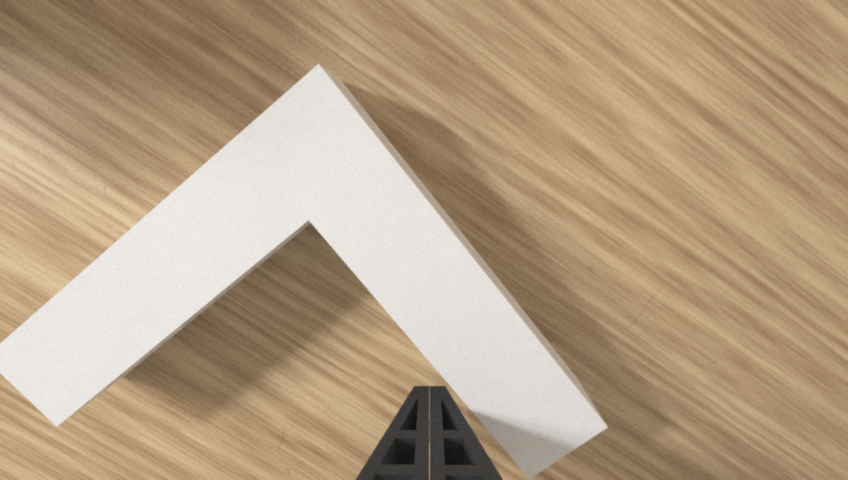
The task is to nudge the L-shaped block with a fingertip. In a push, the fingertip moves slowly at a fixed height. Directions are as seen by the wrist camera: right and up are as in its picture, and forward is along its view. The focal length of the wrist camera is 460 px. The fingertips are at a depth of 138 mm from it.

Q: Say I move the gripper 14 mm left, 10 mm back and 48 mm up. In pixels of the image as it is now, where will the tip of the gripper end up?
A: (378, 248)

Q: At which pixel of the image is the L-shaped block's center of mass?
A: (317, 275)

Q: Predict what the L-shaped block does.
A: It slides, and turns counterclockwise by about 20° (seen from above).

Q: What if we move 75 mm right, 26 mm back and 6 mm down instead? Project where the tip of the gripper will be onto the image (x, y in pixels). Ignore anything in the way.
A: (742, 474)
